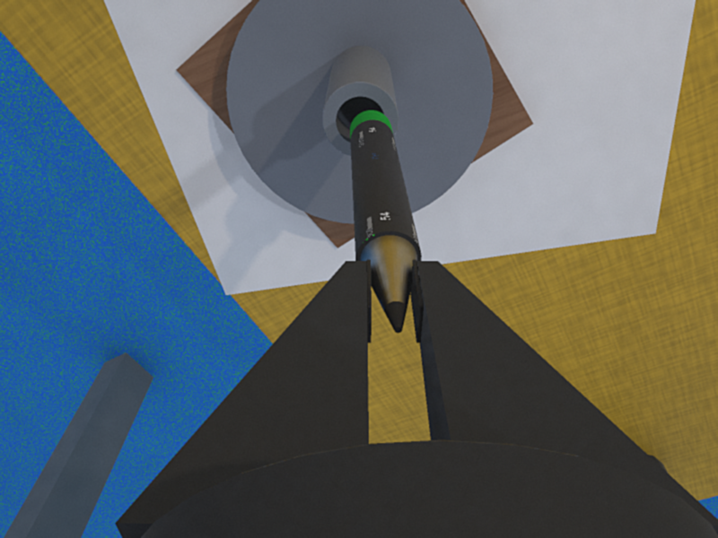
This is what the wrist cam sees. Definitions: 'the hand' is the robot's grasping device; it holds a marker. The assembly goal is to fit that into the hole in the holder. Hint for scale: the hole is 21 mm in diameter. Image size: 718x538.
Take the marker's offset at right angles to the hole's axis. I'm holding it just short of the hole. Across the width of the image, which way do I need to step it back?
To the left.
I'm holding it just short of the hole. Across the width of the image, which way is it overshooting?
To the right.
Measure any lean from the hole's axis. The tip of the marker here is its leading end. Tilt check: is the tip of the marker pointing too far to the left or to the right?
left
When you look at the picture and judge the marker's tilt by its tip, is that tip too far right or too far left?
The tip is too far left.
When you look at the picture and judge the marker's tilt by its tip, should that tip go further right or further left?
The tip should go further right.
